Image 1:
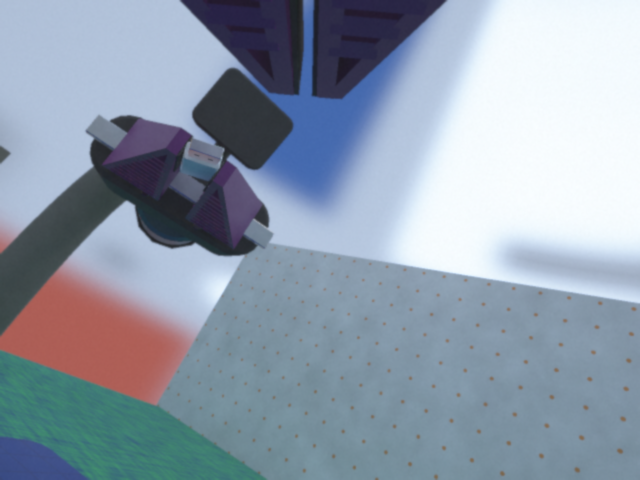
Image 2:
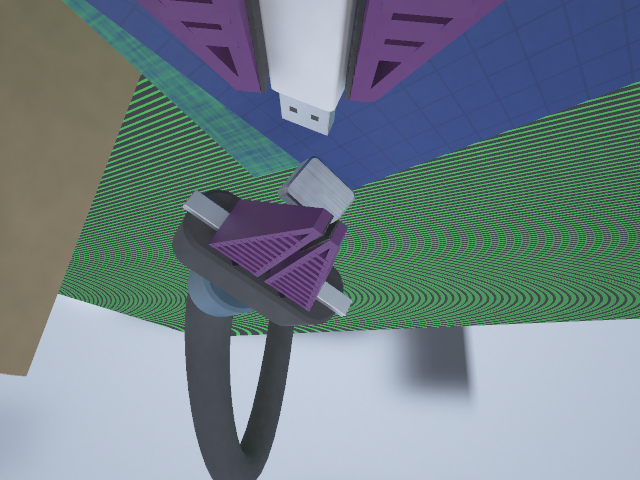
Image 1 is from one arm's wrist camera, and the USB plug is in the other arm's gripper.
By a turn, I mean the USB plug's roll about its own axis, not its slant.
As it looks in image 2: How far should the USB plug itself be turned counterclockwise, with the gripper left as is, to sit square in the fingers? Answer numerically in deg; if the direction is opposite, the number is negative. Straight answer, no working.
18.4
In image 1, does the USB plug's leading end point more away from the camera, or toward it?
toward
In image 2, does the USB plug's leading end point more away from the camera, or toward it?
away
